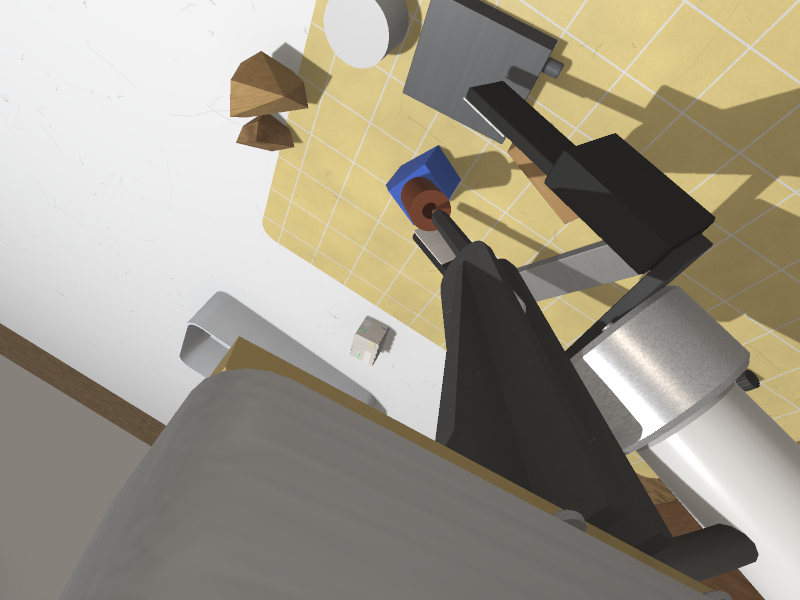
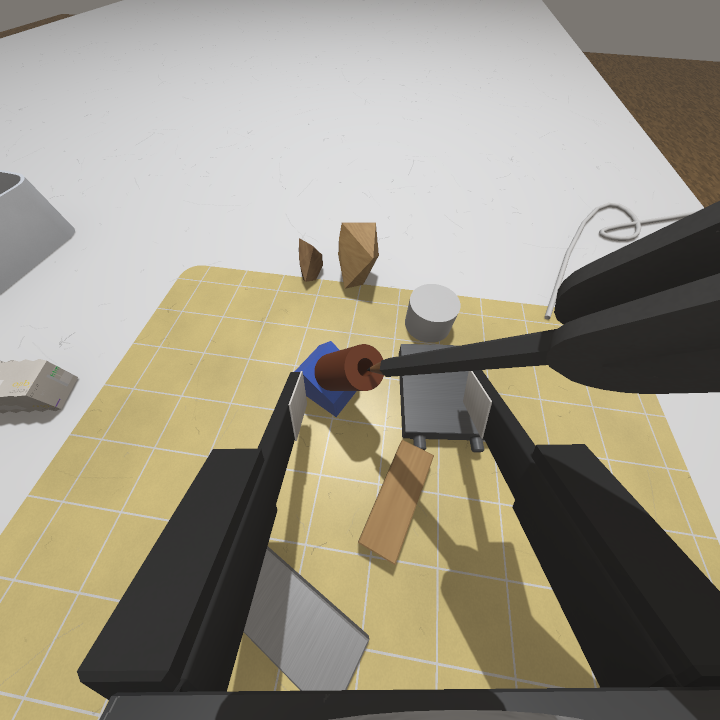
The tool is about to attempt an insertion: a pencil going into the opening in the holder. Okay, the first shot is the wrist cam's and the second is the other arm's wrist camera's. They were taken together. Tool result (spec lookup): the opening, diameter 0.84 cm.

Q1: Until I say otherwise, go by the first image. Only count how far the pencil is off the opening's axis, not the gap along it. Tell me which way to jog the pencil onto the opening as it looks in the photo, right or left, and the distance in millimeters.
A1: Left, 1.3 millimeters
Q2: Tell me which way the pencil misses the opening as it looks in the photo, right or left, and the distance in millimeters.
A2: Right, 1.3 millimeters
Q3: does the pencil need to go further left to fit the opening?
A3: yes
